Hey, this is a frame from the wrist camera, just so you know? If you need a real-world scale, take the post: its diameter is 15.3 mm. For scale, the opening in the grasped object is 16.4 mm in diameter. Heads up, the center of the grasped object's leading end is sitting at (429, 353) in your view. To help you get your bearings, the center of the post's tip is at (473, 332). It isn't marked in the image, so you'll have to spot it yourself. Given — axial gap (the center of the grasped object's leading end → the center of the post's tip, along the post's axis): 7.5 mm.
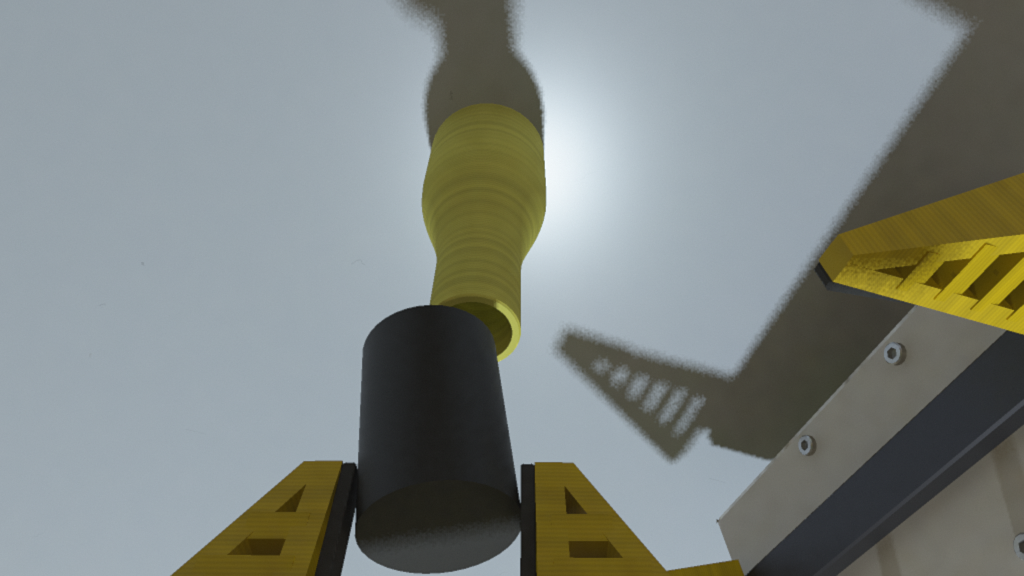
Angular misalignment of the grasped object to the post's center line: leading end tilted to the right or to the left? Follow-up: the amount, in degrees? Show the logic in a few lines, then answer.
Leading end at (429, 353)
20 mm back along its center line: (436, 462)
If it were straight, that would be at (413, 457)
The difference has a component of 22.8 px to the right
At about 7.8 px/mm, that's 22.8 / 7.8 = 2.9 mm
Its back end leans asin(2.9 / 20) = 8° that way, so its leading end points to the left
Final answer: left, 8°
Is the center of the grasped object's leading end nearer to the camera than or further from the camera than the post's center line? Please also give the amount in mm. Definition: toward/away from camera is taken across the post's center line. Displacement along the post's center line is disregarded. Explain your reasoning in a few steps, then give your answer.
Leading end at (429, 353), post at (473, 332)
Gap along the axis ≈ 7.5 mm
Pushed straight on, it lands at (434, 321)
Its miss has a component of 6.5 px nearer to the camera
Scale that way ≈ 4.81 px/mm
Offset = 6.5 / 4.81 = 1.4 mm
Final answer: nearer, 1.4 mm
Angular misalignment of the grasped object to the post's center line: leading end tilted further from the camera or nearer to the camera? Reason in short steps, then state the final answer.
Leading end at (429, 353)
20 mm back along its center line: (436, 462)
If it were straight, that would be at (413, 457)
The difference has a component of 4.5 px further from the camera
At about 5.11 px/mm, that's 4.5 / 5.11 = 0.9 mm
Its back end leans asin(0.9 / 20) = 3° that way, so its leading end points nearer to the camera
Final answer: nearer
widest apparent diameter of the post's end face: 95 px
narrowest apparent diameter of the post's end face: 73 px
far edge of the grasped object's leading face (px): (425, 397)
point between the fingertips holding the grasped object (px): (439, 473)
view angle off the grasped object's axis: 45°
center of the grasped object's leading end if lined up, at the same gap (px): (470, 364)
